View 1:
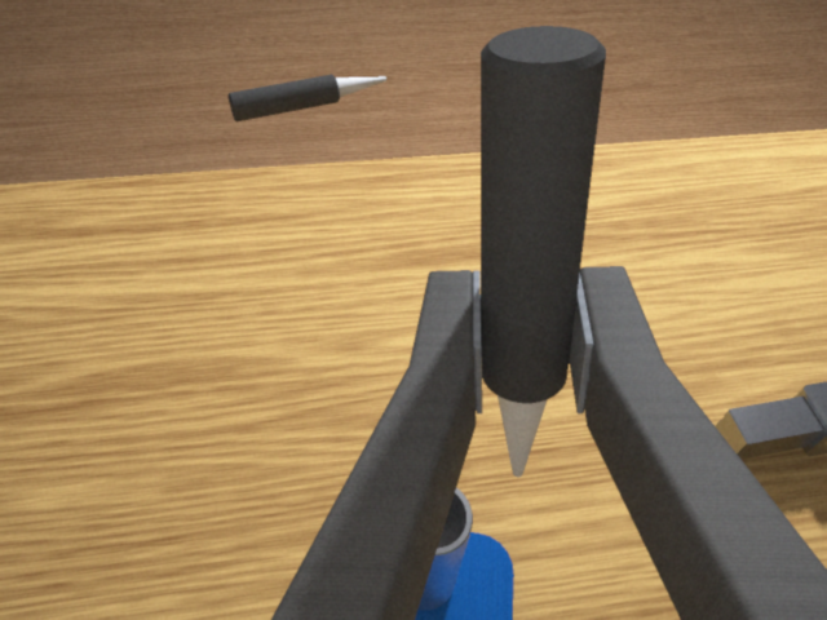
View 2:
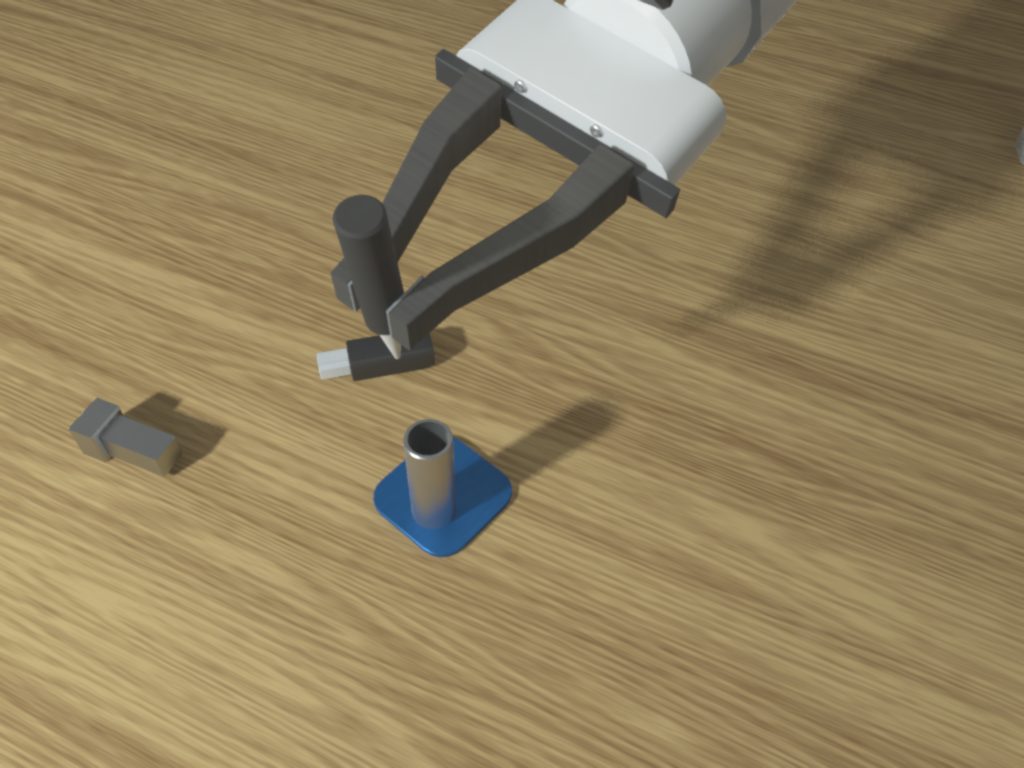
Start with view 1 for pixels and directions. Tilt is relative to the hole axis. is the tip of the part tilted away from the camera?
no

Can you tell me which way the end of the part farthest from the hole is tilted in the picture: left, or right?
Left

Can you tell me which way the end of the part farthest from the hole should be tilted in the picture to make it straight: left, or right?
Right

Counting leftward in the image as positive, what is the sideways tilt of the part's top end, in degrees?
9°

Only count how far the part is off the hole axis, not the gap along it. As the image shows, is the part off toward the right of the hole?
Yes

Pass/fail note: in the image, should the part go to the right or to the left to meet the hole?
To the left
